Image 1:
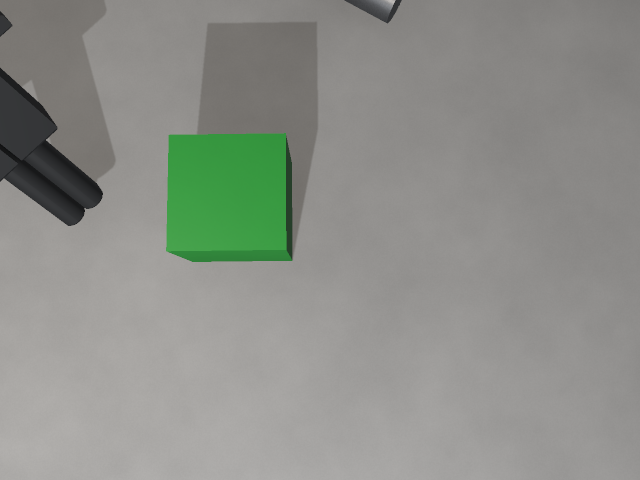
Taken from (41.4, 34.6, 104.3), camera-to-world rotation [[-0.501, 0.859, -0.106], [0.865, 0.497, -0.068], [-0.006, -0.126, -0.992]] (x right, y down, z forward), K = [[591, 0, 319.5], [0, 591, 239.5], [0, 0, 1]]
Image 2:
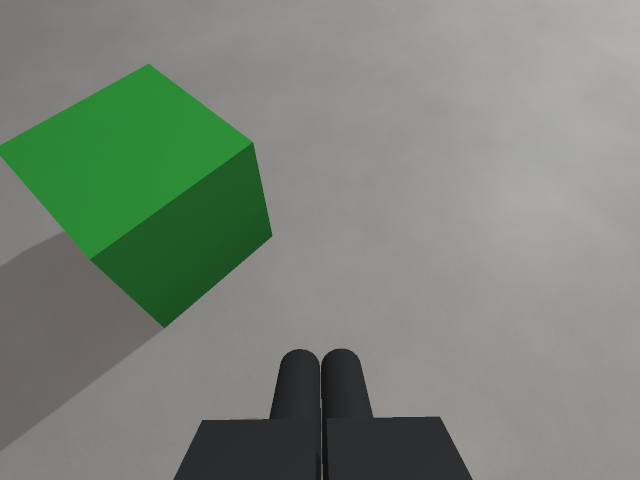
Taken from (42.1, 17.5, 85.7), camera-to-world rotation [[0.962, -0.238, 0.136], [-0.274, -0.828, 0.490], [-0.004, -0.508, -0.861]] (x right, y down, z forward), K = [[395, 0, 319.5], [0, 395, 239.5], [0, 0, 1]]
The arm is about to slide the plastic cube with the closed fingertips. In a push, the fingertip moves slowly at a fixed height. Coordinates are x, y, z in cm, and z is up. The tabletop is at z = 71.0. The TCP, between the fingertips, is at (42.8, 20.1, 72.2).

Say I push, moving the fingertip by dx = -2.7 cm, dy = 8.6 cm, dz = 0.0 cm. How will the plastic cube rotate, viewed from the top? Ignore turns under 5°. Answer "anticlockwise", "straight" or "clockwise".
anticlockwise
